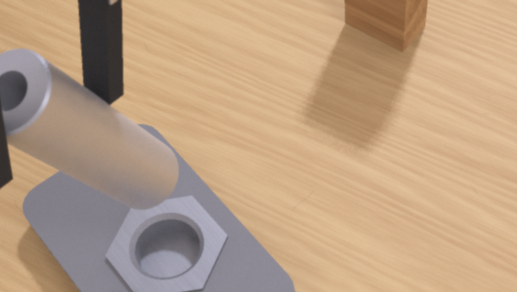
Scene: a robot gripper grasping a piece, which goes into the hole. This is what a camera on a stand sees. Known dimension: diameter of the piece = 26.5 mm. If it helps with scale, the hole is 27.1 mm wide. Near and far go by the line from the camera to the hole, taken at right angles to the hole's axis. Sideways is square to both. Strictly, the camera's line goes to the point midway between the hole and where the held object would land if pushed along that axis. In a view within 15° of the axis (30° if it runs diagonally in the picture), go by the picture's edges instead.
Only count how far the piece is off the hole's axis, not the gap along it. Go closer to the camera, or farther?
Closer.
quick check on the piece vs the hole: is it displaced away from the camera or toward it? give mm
away from the camera, 4.5 mm
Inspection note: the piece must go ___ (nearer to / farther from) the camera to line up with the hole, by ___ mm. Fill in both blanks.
Nearer to, 4.5 mm
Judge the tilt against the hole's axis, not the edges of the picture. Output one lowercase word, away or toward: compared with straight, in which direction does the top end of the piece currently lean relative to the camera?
toward
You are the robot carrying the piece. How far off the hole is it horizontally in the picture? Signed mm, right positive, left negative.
+2.8 mm
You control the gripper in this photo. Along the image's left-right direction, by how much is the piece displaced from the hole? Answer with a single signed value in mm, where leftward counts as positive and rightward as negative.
-2.8 mm
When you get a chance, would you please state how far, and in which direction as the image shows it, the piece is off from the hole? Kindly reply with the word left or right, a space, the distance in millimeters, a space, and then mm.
right 2.8 mm
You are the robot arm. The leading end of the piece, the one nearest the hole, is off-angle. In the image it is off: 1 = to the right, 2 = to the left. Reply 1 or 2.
1
